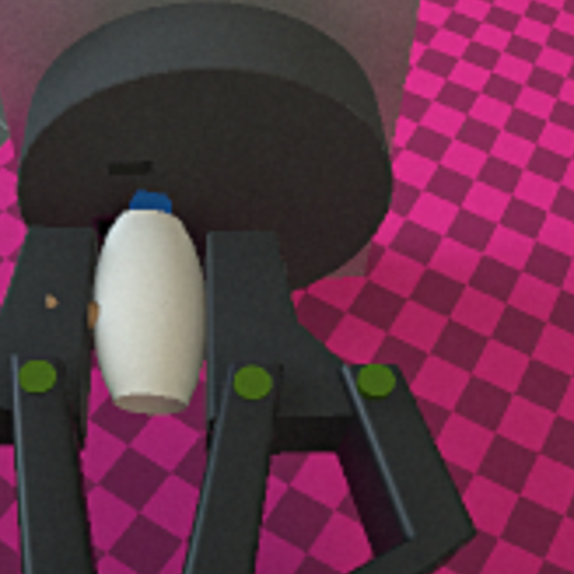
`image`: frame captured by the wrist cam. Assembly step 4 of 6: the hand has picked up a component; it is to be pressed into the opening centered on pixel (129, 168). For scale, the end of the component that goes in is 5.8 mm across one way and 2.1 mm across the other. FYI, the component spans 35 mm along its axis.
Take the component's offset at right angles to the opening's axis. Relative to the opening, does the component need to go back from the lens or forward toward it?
Forward toward the lens, 6 mm.

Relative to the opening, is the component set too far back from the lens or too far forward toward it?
Too far back from the lens, 6 mm.

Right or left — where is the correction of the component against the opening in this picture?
Left

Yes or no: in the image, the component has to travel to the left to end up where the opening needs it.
Yes
